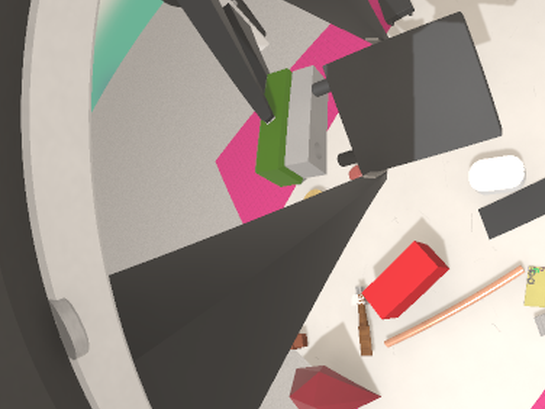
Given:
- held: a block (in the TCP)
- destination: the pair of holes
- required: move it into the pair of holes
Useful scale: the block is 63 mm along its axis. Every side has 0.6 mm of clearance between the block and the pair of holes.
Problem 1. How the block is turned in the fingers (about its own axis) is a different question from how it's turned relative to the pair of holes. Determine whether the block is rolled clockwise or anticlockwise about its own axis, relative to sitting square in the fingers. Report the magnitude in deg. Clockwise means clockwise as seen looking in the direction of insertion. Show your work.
Across its tip, its midline runs from (312, 84) to (342, 166)
Square in the fingers, that would run from (316, 84) to (339, 168)
So it's rolled about 10° anticlockwise
Answer: Anticlockwise, 10 deg
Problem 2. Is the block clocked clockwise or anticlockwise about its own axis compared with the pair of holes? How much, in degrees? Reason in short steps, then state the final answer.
Across its tip, its midline runs from (312, 84) to (342, 166)
Matched to the pair of holes, that would run from (326, 89) to (328, 166)
So it's rolled about 37° anticlockwise
Answer: Anticlockwise, 37 deg
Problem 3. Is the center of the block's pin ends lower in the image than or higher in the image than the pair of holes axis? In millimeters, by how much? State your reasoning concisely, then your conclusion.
Tip at (327, 125), pair of holes at (319, 117)
Gap along the axis ≈ 4.1 mm
Pushed straight in, it lands at (318, 128)
Its miss has a component of 9.6 px toward the bottom of the picture
Scale that way ≈ 2.48 px/mm
Offset = 9.6 / 2.48 = 3.9 mm
Answer: Lower, 3.9 mm
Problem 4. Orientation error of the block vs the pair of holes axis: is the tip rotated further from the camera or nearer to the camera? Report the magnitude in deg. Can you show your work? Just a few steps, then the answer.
If it were straight, the block would be seen about 66° from end-on
It's seen about 61° from end-on
Its rear end leans 66 - 61 = 5° nearer to the camera, so its tip points further from the camera
Answer: Further, 5 deg
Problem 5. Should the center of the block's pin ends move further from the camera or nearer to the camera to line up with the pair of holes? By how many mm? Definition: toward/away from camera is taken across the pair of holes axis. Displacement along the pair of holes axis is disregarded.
Further, 3.2 mm
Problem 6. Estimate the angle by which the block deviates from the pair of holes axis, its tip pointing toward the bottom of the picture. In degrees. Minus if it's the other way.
+6
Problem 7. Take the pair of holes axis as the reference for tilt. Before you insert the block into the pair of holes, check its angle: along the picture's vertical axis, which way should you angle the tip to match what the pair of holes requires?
Up
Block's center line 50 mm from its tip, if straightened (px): (452, 98)
